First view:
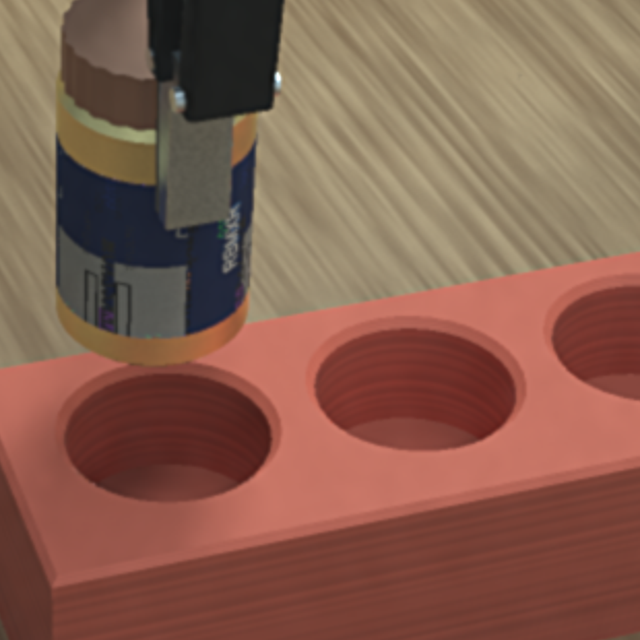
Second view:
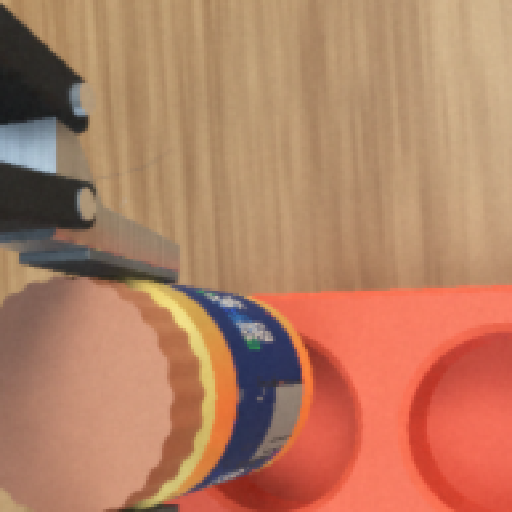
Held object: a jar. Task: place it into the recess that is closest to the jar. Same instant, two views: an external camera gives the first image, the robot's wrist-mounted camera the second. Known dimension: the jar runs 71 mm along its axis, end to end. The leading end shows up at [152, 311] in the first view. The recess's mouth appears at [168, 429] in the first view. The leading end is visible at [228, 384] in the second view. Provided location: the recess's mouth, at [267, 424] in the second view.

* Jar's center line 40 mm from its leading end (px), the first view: [155, 154]
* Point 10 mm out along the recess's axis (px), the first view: [168, 391]
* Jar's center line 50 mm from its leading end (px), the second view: [124, 393]
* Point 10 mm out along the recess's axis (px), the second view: [253, 426]
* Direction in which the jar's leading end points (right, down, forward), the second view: [0.42, -0.04, 0.91]
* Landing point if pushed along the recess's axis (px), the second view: [264, 385]
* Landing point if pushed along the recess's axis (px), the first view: [151, 402]

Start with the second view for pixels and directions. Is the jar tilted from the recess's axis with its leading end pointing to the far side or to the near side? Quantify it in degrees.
0°

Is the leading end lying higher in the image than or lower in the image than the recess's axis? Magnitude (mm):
Higher, 9.7 mm

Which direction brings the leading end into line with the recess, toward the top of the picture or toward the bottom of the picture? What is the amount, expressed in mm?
Down, 9.7 mm

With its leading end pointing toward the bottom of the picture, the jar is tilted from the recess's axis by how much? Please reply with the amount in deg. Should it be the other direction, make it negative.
-2

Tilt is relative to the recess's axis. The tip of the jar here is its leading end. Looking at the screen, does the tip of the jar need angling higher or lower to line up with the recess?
Lower
